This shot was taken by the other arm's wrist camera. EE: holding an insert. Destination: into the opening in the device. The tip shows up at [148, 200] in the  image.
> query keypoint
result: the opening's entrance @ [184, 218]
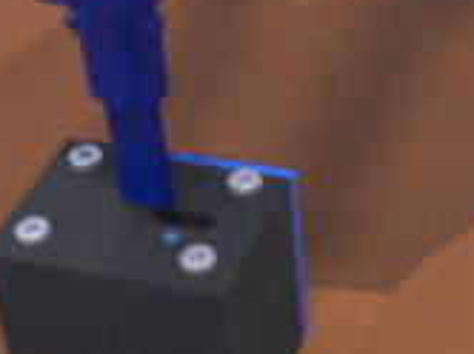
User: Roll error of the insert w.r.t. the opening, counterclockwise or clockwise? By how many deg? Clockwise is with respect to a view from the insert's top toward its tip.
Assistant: 5 deg clockwise
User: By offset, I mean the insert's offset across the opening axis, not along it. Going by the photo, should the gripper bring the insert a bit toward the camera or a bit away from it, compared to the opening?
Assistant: A bit toward the camera, 2.7 mm.
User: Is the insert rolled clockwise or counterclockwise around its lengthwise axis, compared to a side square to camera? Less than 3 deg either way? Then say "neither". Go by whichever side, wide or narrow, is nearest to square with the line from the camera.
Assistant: clockwise
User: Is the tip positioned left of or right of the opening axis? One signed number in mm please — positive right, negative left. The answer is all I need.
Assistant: -4.5
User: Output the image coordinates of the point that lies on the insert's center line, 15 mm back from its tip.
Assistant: [131, 105]
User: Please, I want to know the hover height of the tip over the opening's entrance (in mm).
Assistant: 1.9
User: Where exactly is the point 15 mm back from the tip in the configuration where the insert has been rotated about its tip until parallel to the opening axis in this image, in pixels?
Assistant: [132, 106]
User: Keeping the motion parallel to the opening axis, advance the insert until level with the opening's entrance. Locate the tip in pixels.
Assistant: [150, 211]
